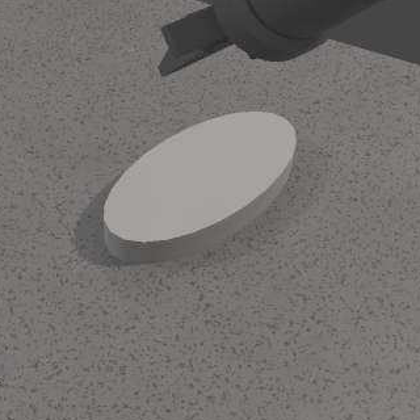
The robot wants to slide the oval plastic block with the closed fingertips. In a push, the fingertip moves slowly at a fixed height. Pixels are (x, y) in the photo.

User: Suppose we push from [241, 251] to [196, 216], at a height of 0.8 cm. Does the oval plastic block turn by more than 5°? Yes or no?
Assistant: Yes
